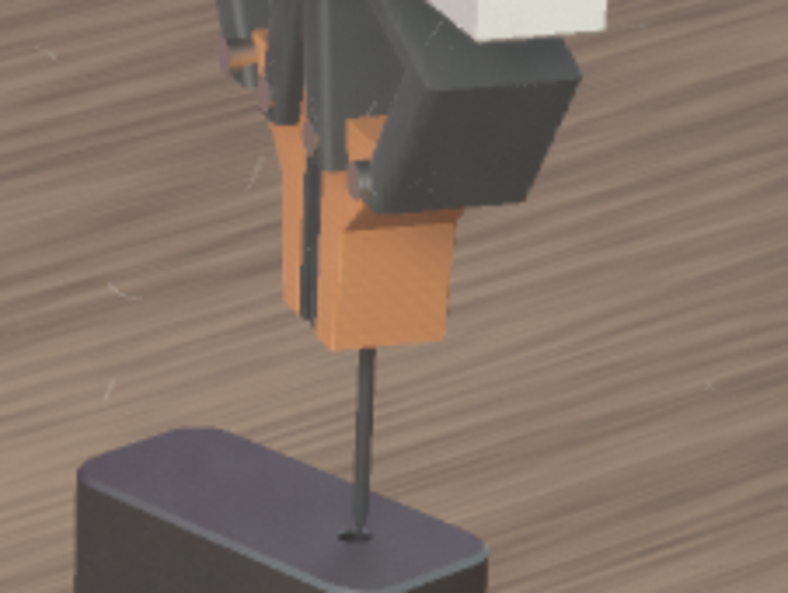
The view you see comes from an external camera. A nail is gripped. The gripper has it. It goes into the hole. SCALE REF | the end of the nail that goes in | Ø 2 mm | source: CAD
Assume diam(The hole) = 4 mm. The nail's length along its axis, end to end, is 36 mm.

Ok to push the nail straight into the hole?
Yes. It's lined up and straight, so push it straight in.

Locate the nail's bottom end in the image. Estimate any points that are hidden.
(359, 534)

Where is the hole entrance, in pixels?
(355, 535)

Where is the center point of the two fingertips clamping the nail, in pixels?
(363, 319)

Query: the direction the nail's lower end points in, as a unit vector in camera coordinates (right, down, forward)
[0.02, 0.93, 0.36]

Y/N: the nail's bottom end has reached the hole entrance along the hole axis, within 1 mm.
yes

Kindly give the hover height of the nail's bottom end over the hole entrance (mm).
0

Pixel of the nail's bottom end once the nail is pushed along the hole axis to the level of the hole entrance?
(359, 535)

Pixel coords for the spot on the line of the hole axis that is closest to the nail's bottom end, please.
(355, 534)

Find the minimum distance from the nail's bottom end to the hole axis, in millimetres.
1

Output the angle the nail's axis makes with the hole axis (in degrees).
0
